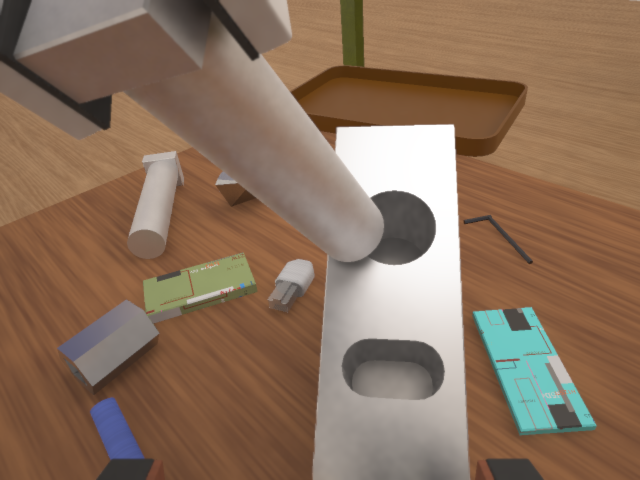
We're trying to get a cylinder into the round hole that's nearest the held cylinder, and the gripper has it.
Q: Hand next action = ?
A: Swing the cylinder's back end 15.9° to the right, pivoting on its tip. Shift the cylinder 14.9 mm to the right. Then push it straight in.
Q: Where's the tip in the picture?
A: (351, 229)
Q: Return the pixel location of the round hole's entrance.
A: (394, 226)
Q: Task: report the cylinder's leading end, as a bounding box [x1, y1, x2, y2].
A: [320, 198, 383, 261]
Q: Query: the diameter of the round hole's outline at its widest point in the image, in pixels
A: 83 px
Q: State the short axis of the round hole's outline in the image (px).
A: 75 px
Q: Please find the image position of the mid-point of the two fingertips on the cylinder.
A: (177, 55)
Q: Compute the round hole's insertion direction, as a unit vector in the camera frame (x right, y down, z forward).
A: [0.13, 0.39, 0.91]
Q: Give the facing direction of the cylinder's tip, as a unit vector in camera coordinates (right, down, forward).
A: [0.40, 0.33, 0.85]
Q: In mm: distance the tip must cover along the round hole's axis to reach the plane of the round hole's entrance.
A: 3.7 mm
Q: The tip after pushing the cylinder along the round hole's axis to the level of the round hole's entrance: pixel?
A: (351, 233)
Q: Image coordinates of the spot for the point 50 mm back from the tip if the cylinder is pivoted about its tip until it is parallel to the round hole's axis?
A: (335, 146)
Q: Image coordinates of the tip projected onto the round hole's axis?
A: (394, 221)
